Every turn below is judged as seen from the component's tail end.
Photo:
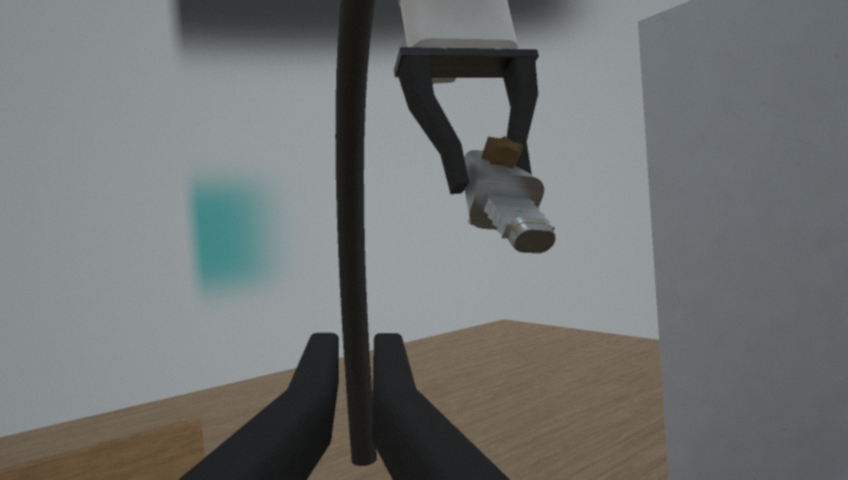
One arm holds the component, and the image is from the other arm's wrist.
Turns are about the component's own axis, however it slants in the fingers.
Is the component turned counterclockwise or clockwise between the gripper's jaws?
counterclockwise

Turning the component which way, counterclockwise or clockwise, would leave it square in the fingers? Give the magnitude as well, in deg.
9° clockwise
